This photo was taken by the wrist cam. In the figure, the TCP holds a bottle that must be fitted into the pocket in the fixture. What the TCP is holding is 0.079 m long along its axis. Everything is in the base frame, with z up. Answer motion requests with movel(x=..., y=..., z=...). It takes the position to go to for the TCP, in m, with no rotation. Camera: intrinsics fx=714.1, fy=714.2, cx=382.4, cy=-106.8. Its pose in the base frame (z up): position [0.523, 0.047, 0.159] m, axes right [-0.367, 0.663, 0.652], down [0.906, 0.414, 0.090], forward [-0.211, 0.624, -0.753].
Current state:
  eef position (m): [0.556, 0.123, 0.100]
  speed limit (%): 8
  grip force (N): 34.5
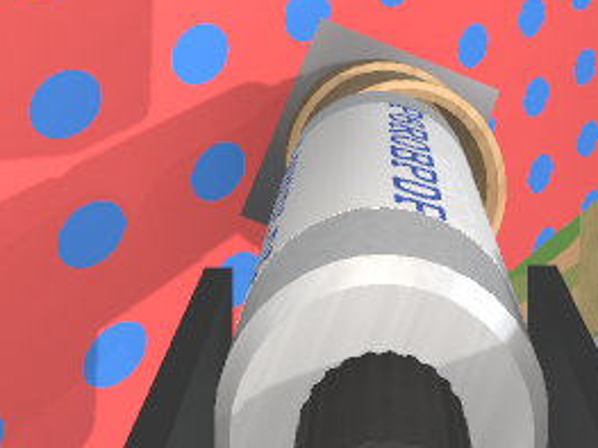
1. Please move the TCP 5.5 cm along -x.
movel(x=0.501, y=0.123, z=0.100)
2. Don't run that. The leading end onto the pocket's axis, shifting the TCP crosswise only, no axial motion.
movel(x=0.558, y=0.131, z=0.105)
